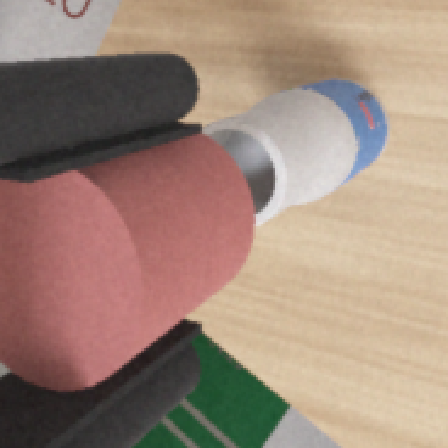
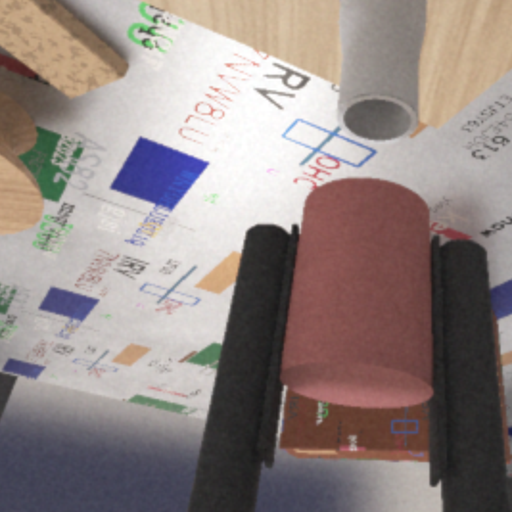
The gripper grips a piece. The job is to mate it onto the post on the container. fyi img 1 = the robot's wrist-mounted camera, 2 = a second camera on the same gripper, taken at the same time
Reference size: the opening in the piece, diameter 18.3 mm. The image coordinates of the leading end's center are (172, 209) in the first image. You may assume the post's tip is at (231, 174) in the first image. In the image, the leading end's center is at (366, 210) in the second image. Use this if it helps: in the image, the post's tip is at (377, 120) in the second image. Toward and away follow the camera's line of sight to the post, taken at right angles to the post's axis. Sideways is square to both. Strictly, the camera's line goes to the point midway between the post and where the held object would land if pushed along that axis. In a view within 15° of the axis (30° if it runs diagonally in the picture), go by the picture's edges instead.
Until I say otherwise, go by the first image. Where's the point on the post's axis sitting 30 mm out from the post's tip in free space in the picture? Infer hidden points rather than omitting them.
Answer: (135, 217)

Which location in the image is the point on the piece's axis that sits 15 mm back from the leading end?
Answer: (113, 238)

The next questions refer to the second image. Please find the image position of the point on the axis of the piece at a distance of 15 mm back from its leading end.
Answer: (361, 292)

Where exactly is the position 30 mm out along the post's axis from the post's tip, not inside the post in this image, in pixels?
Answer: (369, 261)

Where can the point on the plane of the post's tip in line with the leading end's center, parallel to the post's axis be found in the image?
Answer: (371, 120)

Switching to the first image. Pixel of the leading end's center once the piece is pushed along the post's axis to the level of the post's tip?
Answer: (232, 181)

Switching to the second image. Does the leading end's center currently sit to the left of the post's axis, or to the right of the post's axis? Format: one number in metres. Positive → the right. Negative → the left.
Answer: -0.001

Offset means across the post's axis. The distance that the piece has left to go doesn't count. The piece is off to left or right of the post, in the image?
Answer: Left

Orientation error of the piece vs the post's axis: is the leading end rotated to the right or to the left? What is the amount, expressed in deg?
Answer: 0°
